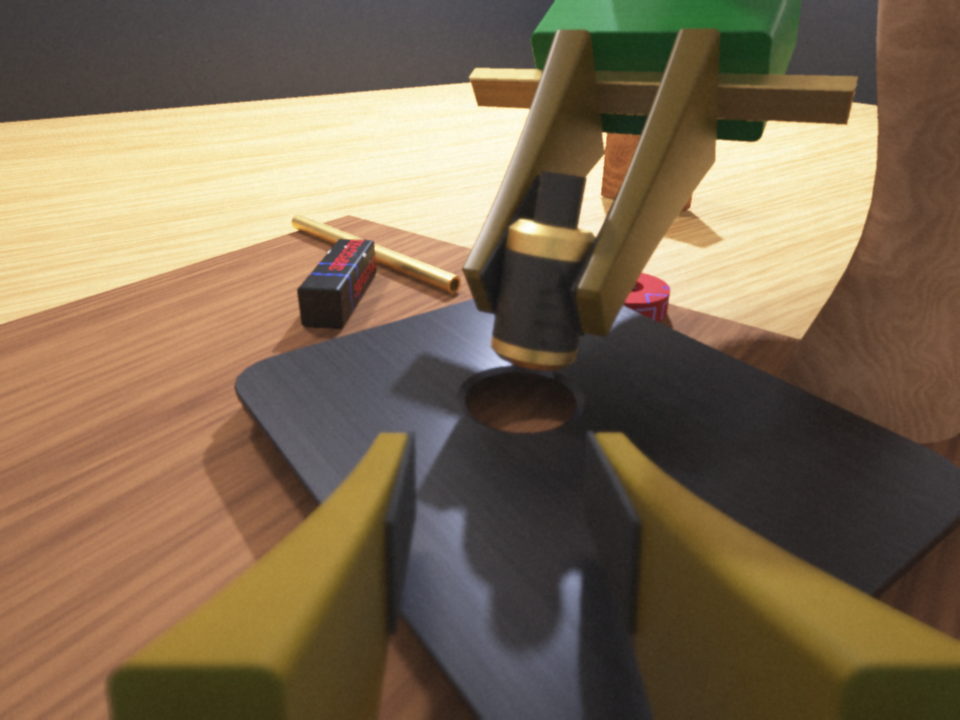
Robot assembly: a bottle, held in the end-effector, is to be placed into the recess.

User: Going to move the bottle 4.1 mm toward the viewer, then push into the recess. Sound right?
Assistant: Not yet. Swing the bottle's upper end 7 degrees to the left and 15 degrees toward the viewer, pivoting on its leading end. Then make that move, and slide it straight in.
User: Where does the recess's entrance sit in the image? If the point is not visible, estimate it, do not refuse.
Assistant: (520, 396)
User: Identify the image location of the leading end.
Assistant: (531, 359)
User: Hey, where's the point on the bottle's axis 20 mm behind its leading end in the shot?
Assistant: (545, 281)
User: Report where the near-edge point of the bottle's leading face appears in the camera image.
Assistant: (532, 368)
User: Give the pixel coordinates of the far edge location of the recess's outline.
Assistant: (522, 368)
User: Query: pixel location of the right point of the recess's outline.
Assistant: (576, 399)
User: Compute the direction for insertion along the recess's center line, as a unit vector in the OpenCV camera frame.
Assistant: [0.00, 0.87, 0.49]
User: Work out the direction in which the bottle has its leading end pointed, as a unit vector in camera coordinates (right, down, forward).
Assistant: [-0.15, 0.95, 0.26]
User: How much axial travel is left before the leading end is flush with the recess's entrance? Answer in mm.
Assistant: 8.7 mm
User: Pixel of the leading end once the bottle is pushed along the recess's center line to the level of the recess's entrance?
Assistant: (529, 388)
